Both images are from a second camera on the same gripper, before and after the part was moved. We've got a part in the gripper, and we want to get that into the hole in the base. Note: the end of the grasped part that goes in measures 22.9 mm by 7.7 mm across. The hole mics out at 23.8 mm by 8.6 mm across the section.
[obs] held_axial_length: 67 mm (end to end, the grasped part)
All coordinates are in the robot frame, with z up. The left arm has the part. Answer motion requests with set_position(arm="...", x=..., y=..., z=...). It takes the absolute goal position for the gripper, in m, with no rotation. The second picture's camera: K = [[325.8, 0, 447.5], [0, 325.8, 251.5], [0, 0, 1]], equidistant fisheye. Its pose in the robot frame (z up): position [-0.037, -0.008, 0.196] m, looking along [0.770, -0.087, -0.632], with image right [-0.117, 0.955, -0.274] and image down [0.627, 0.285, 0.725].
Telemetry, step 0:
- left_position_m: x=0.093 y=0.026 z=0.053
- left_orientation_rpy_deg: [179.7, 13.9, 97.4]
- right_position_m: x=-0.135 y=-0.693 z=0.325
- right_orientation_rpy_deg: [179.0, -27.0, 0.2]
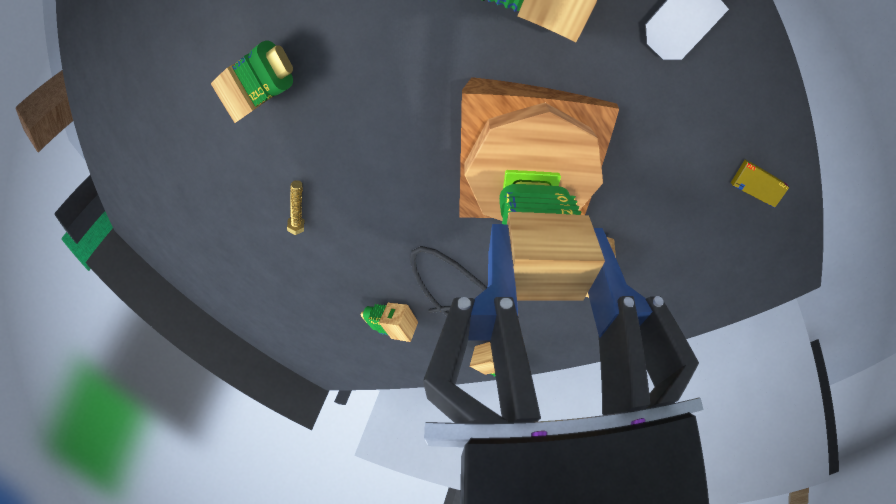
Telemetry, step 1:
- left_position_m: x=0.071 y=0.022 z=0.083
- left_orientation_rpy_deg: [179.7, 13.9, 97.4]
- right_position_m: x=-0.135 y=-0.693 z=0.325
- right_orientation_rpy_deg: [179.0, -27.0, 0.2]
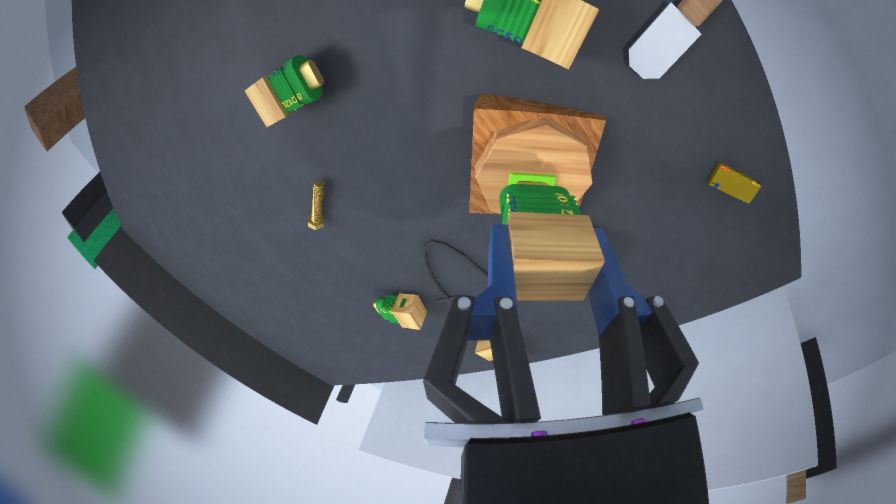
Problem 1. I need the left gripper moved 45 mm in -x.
set_position(arm="left", x=0.026, y=0.022, z=0.083)
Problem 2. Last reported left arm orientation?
[179.7, 13.9, 97.4]
